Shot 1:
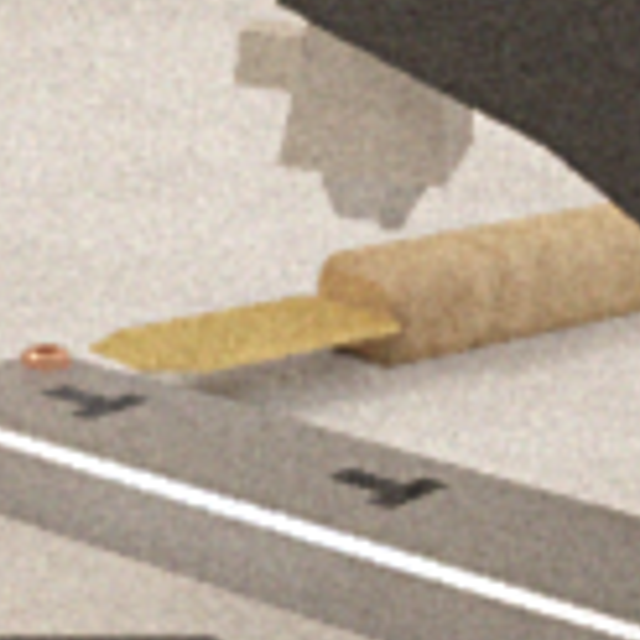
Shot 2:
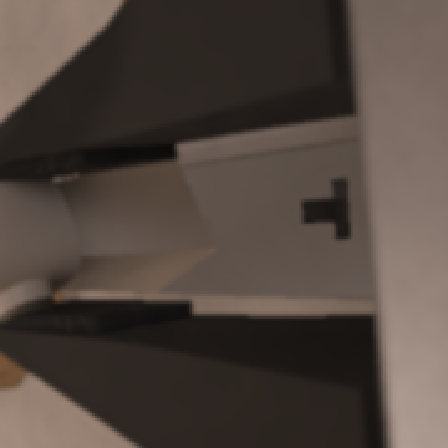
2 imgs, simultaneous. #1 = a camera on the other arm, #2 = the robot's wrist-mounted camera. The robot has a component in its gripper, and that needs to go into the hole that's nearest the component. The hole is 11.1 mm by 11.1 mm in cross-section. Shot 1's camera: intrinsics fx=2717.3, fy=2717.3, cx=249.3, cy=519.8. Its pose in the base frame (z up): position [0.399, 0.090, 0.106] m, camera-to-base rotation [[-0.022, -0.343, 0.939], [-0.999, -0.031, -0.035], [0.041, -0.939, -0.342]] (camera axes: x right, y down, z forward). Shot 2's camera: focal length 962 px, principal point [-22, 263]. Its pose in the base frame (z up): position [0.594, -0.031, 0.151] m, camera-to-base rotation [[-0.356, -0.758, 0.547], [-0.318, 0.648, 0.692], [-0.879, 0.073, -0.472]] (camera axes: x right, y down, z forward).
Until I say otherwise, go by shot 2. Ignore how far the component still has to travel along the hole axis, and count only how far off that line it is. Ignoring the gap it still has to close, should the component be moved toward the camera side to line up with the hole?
Yes

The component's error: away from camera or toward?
Away from the camera.

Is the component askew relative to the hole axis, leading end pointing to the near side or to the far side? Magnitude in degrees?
Far side, 3°

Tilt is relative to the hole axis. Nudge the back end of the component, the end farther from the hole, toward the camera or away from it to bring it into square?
Away from it

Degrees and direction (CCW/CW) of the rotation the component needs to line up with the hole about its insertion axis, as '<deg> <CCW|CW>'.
25 CW

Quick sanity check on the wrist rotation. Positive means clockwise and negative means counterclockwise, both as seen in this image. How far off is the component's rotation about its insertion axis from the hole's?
-25°

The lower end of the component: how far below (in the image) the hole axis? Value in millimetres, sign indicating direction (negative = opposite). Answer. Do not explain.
0
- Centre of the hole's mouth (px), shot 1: [379, 484]
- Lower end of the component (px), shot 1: [372, 218]
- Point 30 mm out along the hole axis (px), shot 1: [395, 212]
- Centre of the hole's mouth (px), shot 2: [325, 210]
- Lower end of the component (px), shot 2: [193, 219]
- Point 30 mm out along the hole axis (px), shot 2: [200, 218]
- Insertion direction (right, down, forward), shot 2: [0.88, -0.07, 0.47]
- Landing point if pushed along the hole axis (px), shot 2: [312, 211]
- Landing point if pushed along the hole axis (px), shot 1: [357, 478]
